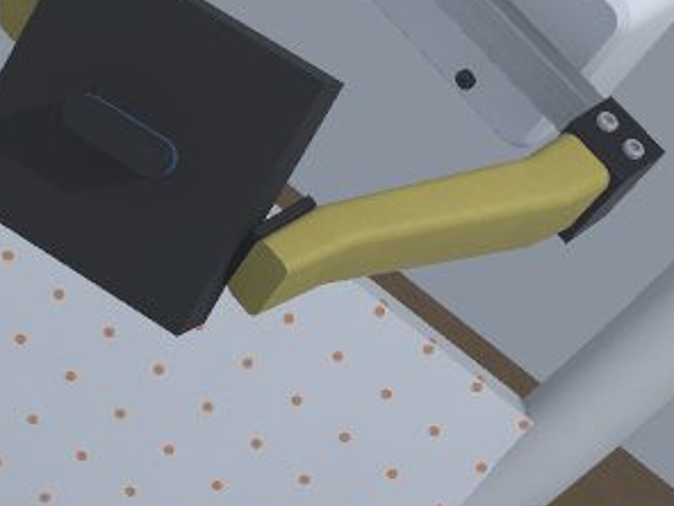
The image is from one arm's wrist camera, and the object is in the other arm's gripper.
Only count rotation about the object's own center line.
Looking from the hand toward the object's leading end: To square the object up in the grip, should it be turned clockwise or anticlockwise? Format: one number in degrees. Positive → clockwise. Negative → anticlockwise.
-16

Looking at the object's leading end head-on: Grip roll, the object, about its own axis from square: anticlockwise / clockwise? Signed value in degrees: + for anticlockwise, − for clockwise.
16

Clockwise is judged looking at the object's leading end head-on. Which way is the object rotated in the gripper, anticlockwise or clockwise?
anticlockwise
